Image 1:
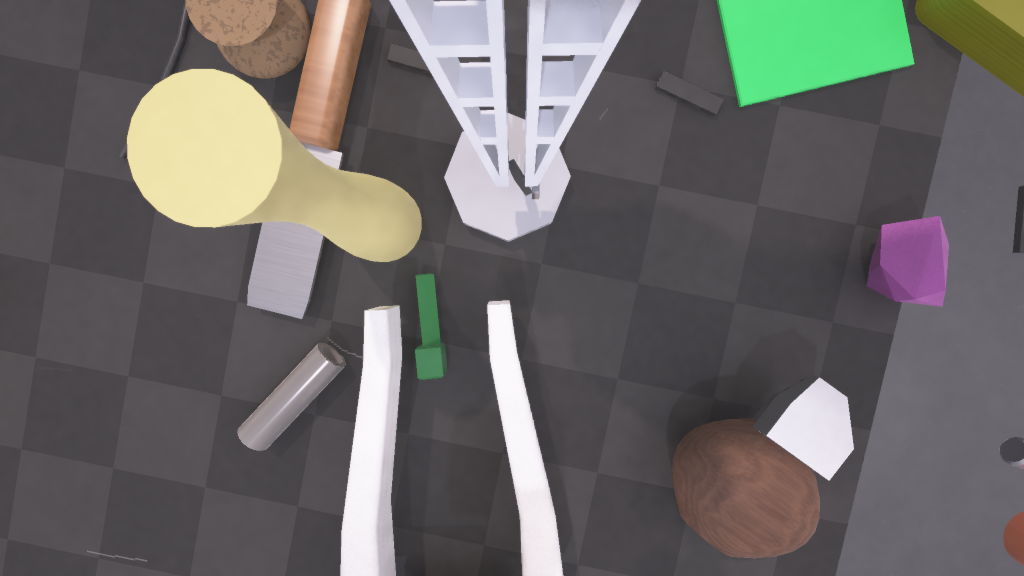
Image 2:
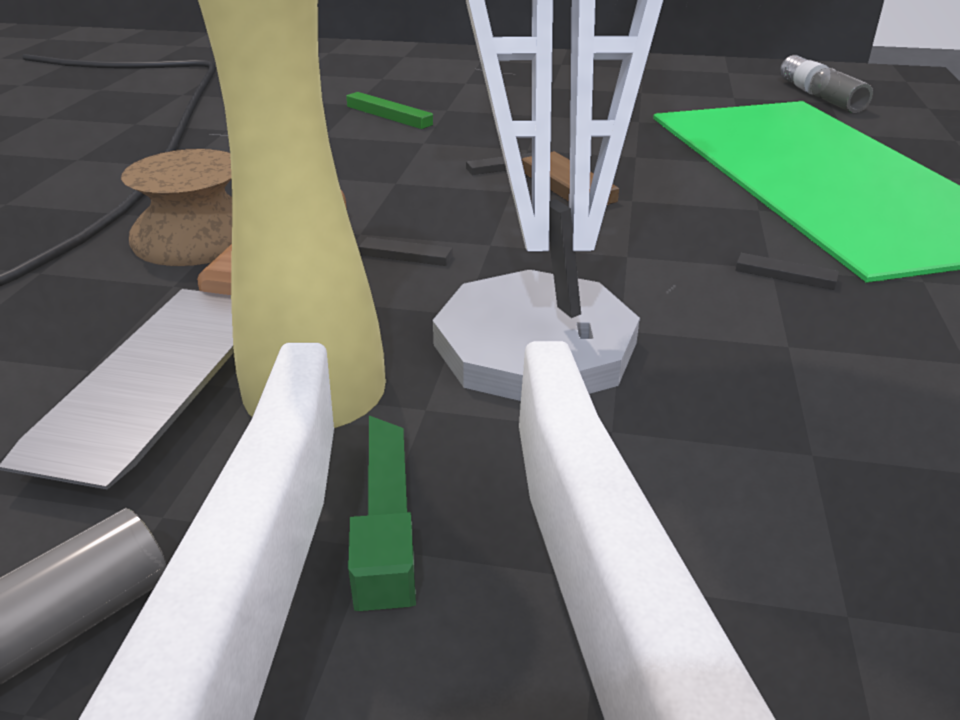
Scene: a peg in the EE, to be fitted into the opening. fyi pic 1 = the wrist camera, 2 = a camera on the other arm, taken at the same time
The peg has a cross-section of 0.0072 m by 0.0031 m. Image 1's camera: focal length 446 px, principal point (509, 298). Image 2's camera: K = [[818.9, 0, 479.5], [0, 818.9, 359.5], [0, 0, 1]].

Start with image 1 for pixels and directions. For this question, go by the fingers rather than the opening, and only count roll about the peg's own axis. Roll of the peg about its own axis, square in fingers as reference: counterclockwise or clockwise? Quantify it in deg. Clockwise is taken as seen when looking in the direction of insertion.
Counterclockwise, 25°

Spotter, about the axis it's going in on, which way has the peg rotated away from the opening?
Counterclockwise

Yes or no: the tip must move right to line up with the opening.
Yes

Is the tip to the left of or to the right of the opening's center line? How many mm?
Left, 4.3 mm

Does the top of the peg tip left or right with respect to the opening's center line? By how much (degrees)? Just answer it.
Left, 9°
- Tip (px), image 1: (525, 186)
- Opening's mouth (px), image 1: (535, 189)
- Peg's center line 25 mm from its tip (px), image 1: (515, 172)
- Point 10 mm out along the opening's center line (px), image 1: (536, 184)
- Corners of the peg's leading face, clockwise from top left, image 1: (518, 180), (525, 176), (532, 192), (525, 196)
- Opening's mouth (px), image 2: (584, 330)
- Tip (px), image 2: (569, 310)
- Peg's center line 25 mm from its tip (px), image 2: (559, 218)
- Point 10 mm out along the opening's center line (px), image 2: (587, 295)
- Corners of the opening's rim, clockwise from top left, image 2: (576, 322), (589, 322), (593, 338), (579, 338)
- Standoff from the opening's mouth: 5.8 mm
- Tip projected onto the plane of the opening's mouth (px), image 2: (567, 329)
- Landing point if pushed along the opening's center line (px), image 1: (525, 189)
